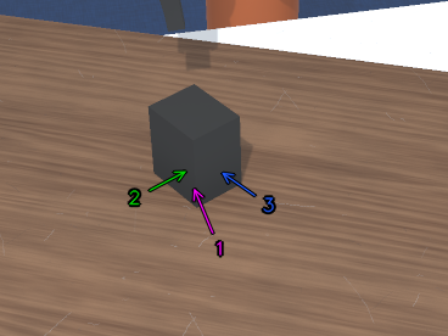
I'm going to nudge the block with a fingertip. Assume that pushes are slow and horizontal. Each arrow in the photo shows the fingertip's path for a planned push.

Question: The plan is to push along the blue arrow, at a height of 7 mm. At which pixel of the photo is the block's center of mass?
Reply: [195, 145]

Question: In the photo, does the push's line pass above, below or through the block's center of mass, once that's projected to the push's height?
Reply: Above it

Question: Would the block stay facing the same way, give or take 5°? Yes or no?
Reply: No
